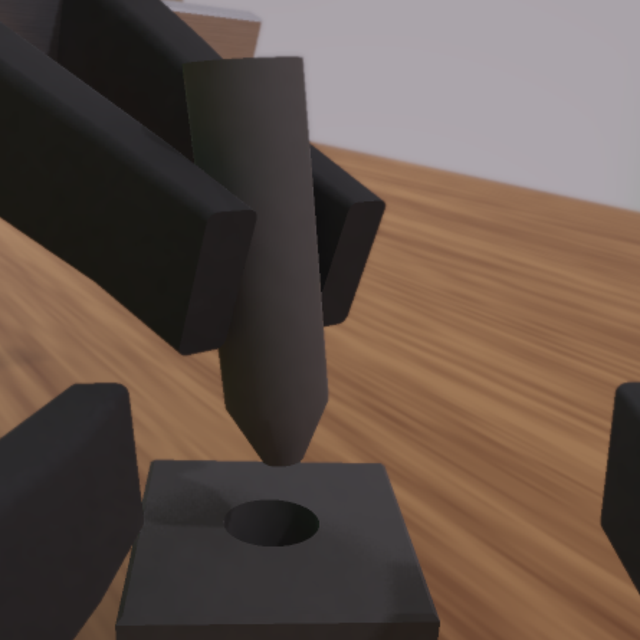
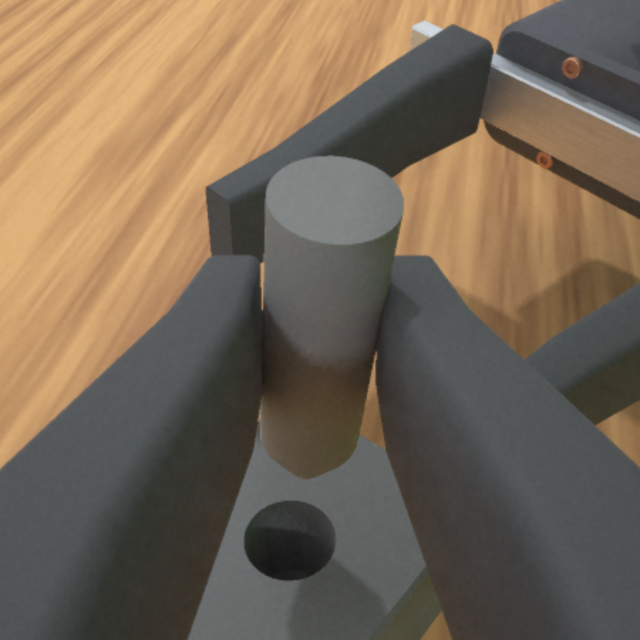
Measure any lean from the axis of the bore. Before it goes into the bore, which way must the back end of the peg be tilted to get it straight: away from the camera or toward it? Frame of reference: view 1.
The back end must be tilted 2° toward the camera.
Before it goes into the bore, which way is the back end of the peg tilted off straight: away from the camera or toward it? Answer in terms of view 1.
The back end is tilted 2° away from the camera.
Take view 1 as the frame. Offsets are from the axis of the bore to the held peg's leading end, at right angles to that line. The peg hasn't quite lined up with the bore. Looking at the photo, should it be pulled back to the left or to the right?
It should be pulled back to the left.
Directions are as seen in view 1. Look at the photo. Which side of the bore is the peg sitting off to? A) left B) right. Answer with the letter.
B
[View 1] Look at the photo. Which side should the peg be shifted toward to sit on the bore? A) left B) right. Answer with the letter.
A
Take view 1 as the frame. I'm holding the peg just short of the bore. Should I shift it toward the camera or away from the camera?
I should shift it away from the camera.
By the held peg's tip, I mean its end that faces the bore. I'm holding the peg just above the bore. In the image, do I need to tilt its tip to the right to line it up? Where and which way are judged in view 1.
No
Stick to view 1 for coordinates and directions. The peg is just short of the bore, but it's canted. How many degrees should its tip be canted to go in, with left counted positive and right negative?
+8°
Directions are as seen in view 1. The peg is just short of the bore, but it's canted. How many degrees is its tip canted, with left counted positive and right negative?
-8°
